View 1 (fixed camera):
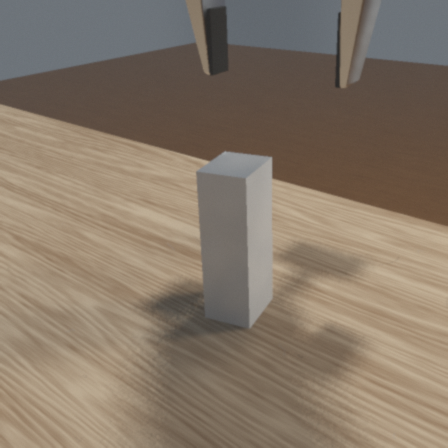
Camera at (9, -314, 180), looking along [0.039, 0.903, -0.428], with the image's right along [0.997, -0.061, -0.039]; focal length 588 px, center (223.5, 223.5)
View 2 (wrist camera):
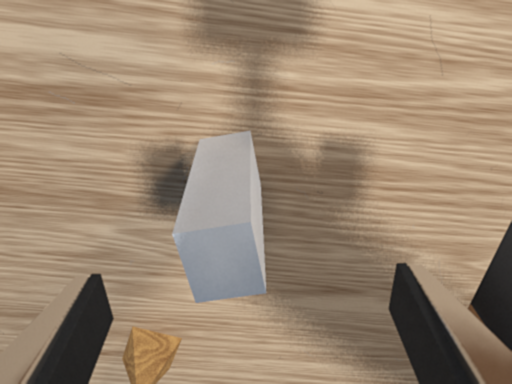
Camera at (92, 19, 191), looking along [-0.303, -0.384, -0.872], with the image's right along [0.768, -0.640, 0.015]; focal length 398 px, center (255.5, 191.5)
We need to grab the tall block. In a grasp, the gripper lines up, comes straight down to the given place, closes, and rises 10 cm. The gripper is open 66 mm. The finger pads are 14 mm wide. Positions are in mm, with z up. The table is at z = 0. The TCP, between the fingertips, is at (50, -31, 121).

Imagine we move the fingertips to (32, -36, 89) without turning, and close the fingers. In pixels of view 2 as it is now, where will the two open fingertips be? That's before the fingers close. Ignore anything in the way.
(117, 258) and (321, 251)

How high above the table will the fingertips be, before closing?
89 mm

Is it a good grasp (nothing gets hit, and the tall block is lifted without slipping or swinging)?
No.

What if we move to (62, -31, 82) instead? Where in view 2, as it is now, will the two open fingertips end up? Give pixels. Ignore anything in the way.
(174, 185) and (387, 177)

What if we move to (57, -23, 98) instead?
(128, 206) and (372, 197)

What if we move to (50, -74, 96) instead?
(234, 316) and (435, 309)

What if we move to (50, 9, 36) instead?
(95, 77) and (269, 71)

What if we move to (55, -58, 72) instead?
(218, 233) and (399, 227)

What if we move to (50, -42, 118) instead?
(146, 311) and (410, 302)
